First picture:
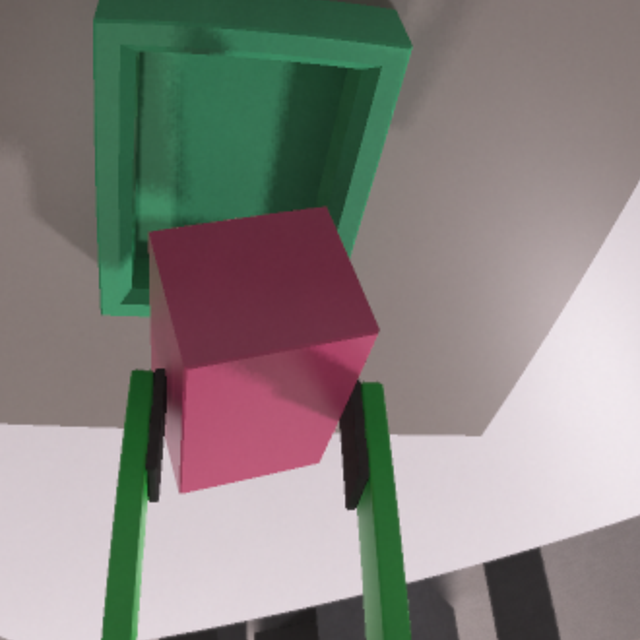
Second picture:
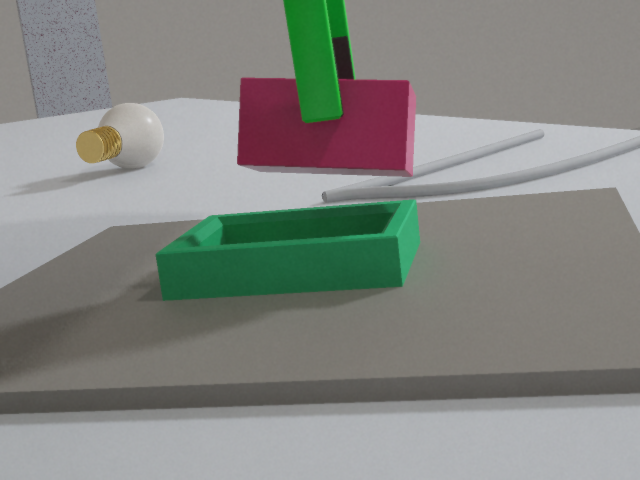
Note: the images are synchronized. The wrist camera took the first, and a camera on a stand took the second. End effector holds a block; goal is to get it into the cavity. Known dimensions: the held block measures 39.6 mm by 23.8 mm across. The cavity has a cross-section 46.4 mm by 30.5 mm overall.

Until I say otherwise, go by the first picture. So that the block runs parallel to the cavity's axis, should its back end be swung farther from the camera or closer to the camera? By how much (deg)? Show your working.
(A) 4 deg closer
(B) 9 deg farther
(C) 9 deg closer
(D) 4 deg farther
If it were straight, the block would be seen about 48° from end-on
It's seen about 57° from end-on
Its back end leans 57 - 48 = 9° farther from the camera, so its leading end points closer to the camera
=> C
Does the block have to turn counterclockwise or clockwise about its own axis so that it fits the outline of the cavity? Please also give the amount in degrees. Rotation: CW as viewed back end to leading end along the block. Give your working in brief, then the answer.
Across its leading end, its midline runs from (149,318) to (302,291)
Matched to the cavity, that would run from (149,316) to (301,293)
So it's rolled about 2° counterclockwise
=> Clockwise, 2 deg
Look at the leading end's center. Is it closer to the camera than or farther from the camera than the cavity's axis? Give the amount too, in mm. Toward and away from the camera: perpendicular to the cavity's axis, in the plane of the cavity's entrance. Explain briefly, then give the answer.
The first picture: leading end at (227,304), cavity at (233,197)
The second picture: leading end at (327,171), cavity at (292,224)
Let g be the gap along the axis, d the offset away from the first picture's camera, and s the offset to the right in the first picture
s ≈ -1.5 mm
In the first picture it looks 15.9 mm out along the axis: 0.64 g + 0.77 d + 0.01 s = 15.9
In the second picture it looks 11.7 mm out along the axis: 0.98 g - 0.02 d + 0.2 s = 11.7
Solving: g = 12.5 mm, d = 10.3 mm
=> Farther, 10.3 mm
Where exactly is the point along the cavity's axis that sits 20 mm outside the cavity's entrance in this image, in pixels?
(237,293)
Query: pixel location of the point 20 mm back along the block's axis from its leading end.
(264,421)
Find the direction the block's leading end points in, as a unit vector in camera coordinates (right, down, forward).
[-0.27, -0.85, 0.44]
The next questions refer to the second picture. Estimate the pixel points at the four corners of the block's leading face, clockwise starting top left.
(236,165), (405,170), (412,177), (259,172)
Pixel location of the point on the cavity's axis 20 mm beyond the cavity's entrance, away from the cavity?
(282,144)
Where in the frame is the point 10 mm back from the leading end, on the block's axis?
(329,130)
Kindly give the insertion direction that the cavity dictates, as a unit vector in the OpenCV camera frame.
[0.12, 0.97, 0.22]
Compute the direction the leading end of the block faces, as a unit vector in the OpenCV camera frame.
[-0.04, 1.00, 0.01]
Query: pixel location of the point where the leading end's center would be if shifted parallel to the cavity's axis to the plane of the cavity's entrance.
(333,221)
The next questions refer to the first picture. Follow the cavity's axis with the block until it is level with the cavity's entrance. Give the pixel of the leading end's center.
(225,247)
